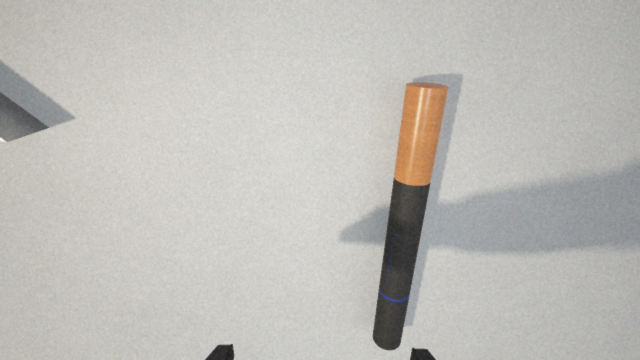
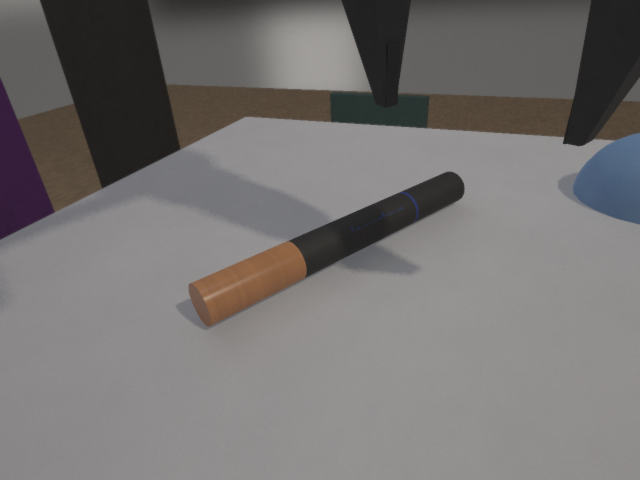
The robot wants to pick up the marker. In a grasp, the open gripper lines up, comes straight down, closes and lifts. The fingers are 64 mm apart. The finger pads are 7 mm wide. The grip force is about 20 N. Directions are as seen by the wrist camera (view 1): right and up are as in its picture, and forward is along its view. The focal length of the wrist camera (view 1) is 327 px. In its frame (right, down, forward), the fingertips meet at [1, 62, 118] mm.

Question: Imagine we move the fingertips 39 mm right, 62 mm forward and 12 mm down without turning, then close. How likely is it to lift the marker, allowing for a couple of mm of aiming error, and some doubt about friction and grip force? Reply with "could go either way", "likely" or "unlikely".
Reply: likely
